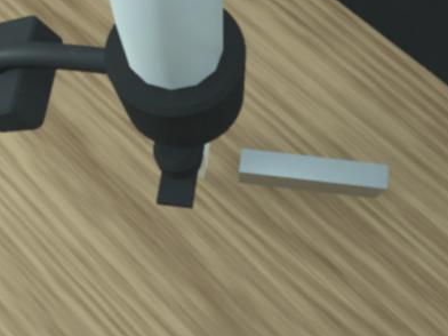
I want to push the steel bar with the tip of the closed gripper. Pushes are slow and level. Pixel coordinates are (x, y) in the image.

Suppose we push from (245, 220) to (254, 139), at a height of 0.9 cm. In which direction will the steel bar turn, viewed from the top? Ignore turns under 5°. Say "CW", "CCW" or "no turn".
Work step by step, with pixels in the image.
In the image, it goes mostly up.
The center of mass is at (310, 174).
The push's line passes left of the center of mass.
Pushing up, left of the center of mass, turns it clockwise.
Answer: CW
